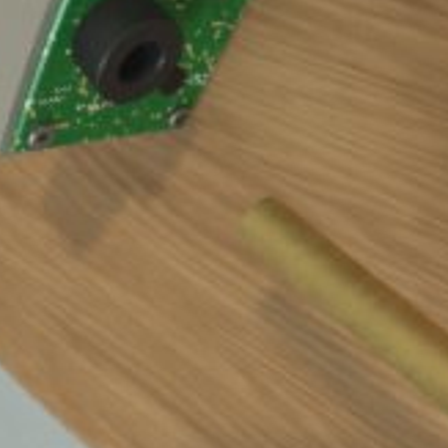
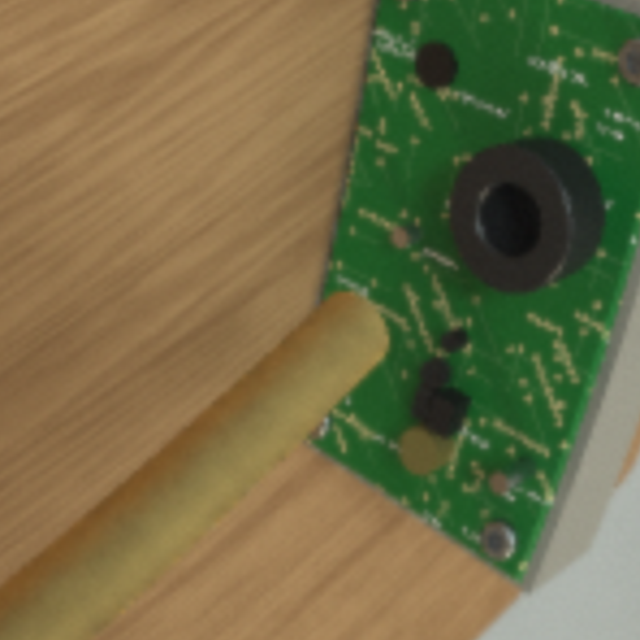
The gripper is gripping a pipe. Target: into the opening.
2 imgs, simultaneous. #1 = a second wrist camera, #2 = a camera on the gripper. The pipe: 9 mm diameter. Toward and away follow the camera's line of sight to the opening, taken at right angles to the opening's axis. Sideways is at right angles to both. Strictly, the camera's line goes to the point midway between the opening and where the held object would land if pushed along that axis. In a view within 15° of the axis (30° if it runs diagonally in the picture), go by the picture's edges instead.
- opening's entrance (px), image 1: x=141, y=63
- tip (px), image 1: x=262, y=221
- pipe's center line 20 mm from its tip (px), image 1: x=342, y=287
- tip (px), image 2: x=353, y=328
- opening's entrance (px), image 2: x=507, y=220
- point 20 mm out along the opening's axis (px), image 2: x=433, y=244
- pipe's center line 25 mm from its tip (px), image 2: x=226, y=451
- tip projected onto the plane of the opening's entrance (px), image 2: x=541, y=257
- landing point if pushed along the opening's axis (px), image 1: x=121, y=53

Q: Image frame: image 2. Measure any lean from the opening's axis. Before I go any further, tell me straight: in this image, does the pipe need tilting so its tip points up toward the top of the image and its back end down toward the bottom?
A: No

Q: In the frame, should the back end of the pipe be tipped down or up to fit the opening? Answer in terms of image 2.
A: up

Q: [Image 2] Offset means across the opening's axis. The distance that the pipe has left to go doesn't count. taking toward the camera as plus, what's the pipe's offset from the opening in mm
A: +3.3 mm

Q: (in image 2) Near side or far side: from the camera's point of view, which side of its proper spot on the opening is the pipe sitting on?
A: Near side

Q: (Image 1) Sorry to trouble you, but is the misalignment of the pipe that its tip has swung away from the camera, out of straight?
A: Yes
